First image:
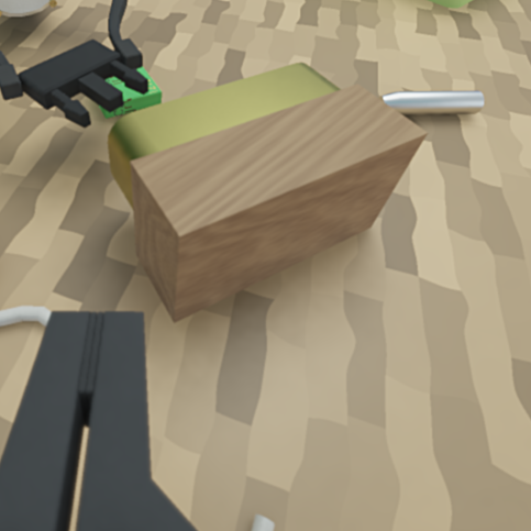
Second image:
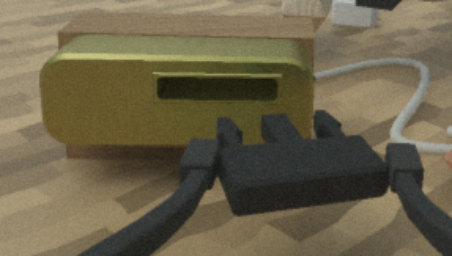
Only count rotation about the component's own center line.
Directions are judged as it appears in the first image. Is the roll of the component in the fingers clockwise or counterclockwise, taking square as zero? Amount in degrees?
counterclockwise, 2°
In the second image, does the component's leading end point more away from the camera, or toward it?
away
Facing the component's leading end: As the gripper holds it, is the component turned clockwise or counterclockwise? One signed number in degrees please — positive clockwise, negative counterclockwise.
-2
